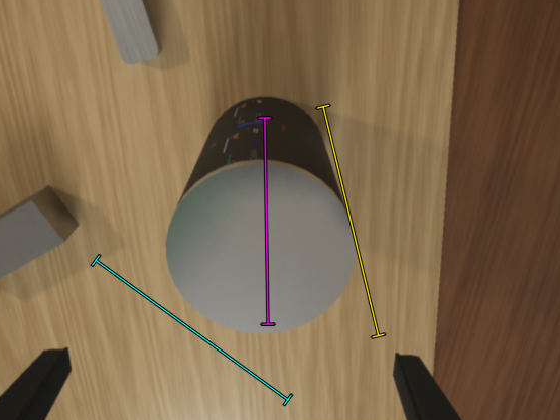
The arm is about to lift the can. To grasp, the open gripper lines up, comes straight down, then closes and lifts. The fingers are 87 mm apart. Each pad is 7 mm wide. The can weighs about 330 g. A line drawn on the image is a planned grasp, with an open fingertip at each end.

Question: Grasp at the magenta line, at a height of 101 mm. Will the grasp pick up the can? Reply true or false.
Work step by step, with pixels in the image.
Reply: Open fingertips: [264, 117] and [267, 324]
Way in: clear.
The fingers overlap it by 21 mm from their tips.
Width at the pads: 65 mm
Once gripped, the pads press on it head-on.
Weight: about 330 g
Center of mass: [263, 192], 2 mm horizontally from the middle of where it's gripped
The pads can hold that.
Answer: true
